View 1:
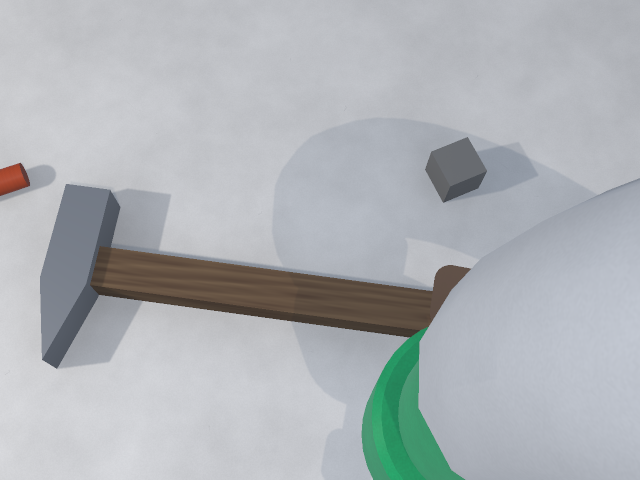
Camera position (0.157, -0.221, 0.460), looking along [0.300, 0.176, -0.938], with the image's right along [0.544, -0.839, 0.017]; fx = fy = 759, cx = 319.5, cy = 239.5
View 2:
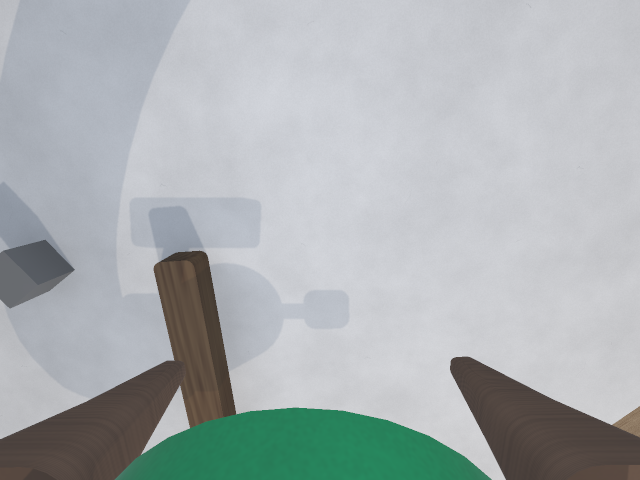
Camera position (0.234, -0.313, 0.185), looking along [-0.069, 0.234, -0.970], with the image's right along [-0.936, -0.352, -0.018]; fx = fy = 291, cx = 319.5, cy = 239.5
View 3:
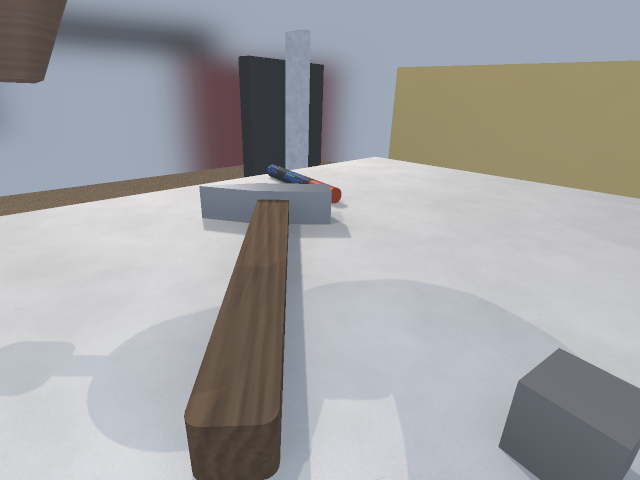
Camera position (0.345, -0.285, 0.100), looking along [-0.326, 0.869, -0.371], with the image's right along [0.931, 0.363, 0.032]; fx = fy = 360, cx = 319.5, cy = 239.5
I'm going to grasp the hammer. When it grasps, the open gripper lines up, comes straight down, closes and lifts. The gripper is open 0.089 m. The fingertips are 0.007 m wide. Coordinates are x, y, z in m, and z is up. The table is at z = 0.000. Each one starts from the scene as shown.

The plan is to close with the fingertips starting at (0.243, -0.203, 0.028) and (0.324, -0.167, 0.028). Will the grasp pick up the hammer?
No

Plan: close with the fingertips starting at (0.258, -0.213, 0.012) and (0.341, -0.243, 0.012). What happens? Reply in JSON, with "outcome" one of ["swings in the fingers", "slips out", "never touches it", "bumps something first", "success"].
{"outcome": "slips out"}
